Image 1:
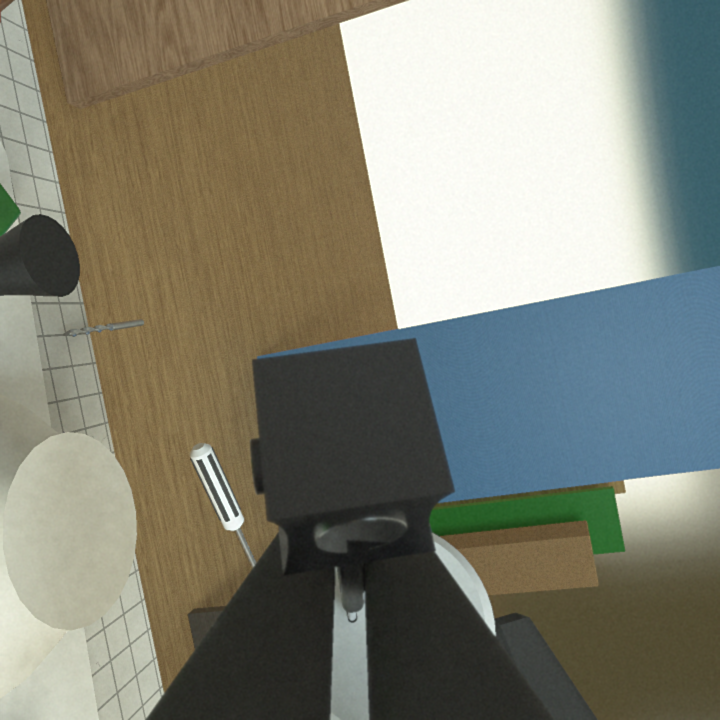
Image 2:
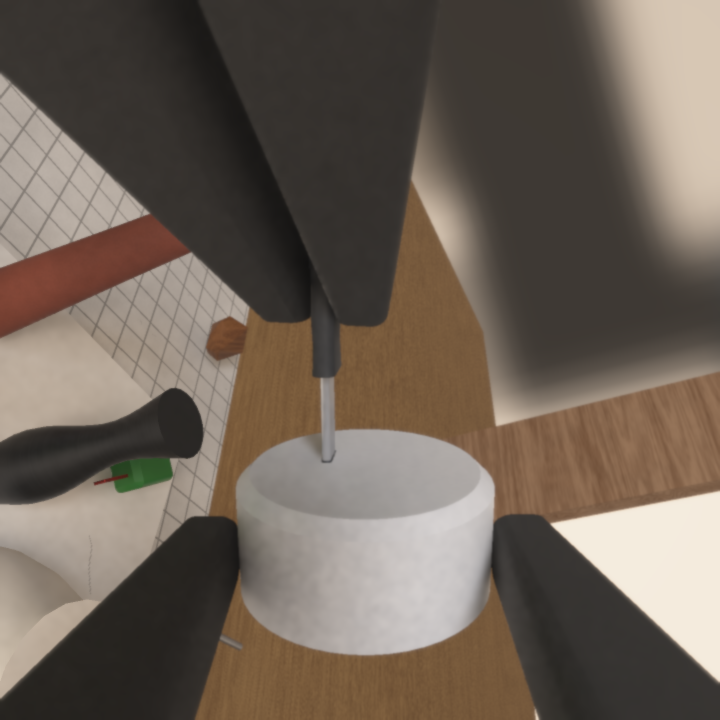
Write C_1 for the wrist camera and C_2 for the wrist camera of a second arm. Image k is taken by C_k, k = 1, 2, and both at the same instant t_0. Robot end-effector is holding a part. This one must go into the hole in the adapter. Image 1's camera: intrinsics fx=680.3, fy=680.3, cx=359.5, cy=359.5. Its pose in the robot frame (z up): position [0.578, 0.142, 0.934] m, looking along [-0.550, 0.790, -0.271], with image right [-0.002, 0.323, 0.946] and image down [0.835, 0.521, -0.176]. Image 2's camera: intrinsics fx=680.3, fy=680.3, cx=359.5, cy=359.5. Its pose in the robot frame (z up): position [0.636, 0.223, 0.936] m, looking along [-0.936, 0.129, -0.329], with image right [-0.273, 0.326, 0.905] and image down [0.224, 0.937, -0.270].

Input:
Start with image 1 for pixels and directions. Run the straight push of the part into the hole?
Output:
Yes. It's lined up and straight, so slide it straight in.

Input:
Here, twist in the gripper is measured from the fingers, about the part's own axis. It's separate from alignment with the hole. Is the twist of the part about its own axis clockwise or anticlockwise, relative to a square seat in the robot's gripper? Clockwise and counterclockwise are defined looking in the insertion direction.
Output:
anticlockwise
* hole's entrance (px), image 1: [350, 604]
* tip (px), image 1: [350, 604]
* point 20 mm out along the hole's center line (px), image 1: [350, 567]
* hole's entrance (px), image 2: [328, 455]
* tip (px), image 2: [328, 454]
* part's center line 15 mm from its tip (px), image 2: [326, 349]
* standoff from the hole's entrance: 0.2 mm
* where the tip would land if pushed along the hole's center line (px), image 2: [328, 455]
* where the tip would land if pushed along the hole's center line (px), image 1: [350, 604]
